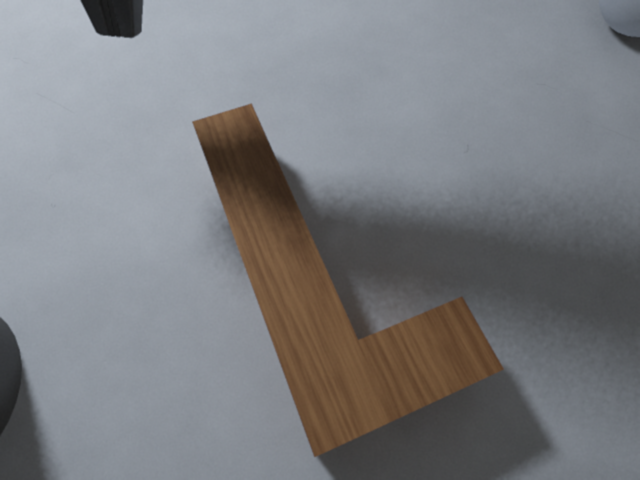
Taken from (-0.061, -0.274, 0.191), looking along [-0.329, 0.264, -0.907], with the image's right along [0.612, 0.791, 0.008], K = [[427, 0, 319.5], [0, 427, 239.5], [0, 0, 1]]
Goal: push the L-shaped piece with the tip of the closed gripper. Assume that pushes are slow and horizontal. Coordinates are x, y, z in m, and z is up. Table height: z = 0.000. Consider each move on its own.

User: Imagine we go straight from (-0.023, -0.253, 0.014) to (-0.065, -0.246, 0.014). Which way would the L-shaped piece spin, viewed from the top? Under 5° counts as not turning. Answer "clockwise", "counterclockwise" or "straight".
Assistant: straight

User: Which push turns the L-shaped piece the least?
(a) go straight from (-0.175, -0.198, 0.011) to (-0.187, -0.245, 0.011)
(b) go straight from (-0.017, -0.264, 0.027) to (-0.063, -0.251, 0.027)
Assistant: (b)
